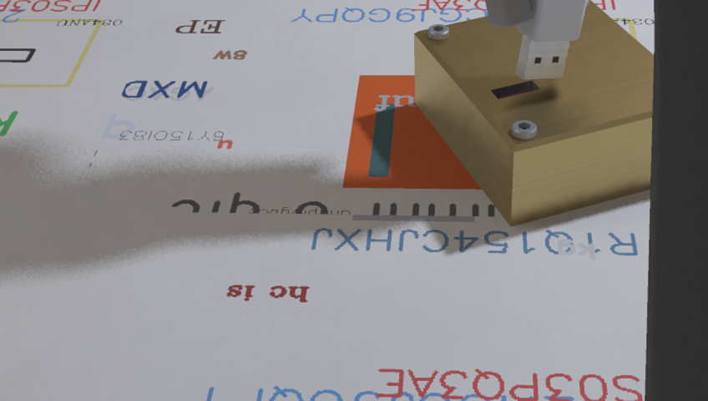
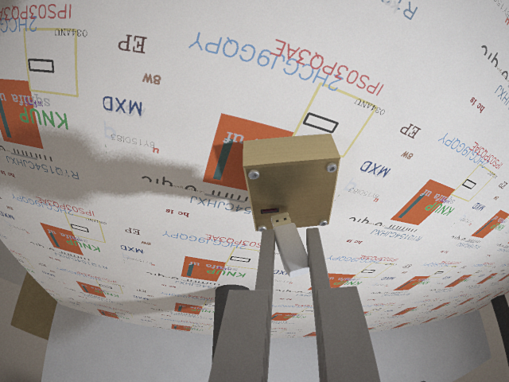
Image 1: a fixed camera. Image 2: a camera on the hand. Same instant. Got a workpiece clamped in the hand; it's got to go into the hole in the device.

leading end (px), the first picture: [538, 76]
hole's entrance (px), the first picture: [515, 89]
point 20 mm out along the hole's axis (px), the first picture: [518, 23]
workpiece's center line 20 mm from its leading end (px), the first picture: [553, 5]
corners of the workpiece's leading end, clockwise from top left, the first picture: [515, 73], [554, 71], [562, 78], [522, 80]
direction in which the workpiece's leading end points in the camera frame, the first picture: [-0.11, 0.86, 0.49]
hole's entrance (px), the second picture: [269, 211]
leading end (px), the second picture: [279, 215]
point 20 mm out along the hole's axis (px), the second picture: [271, 235]
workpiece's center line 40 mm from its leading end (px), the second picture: [296, 265]
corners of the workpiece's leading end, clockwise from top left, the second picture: [270, 215], [287, 211], [287, 215], [270, 220]
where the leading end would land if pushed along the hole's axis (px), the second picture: [278, 211]
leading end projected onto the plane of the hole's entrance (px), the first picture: [538, 87]
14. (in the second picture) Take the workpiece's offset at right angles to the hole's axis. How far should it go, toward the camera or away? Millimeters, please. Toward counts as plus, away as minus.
+2 mm
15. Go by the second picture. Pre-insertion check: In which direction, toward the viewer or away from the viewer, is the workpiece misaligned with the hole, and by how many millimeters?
Away from the viewer, 2 mm
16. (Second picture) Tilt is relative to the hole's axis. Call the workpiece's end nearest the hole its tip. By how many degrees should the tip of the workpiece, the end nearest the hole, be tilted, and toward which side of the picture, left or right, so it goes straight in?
11° to the right
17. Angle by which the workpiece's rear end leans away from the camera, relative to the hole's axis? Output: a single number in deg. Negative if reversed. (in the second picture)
-4
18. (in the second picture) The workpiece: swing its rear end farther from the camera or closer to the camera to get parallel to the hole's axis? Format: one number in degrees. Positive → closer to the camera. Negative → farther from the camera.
-4
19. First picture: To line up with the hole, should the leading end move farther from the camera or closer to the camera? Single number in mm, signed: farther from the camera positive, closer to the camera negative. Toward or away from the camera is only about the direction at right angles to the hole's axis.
-1
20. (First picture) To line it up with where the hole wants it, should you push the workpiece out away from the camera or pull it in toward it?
Pull in
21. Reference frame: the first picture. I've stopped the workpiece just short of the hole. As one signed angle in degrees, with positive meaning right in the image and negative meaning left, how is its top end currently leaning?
8°
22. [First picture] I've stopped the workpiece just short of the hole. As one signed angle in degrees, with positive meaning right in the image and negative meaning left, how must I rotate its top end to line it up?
-8°
